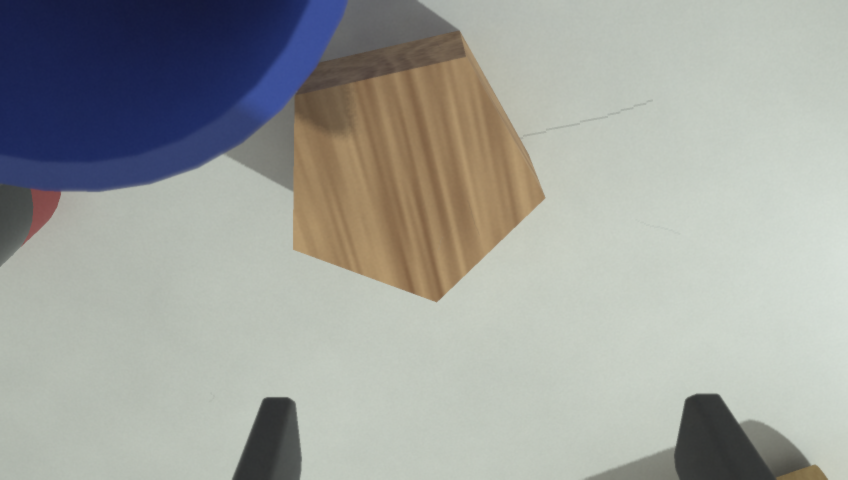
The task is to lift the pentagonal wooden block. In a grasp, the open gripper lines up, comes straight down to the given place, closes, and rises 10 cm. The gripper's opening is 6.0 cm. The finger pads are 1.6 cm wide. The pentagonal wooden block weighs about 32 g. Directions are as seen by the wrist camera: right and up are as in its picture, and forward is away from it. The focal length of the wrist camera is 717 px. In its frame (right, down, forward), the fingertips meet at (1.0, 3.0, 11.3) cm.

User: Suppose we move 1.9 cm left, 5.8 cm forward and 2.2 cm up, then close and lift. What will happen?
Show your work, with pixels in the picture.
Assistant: Open fingertips: (262, 275) and (513, 273)
Their height above the table: 1.6 cm
Way in: clear.
The fingers overlap it by 1.0 cm from their tips.
They only catch its edge, so the first finger pushes it aside.
Answer: A finger catches its edge, and pushes it aside.
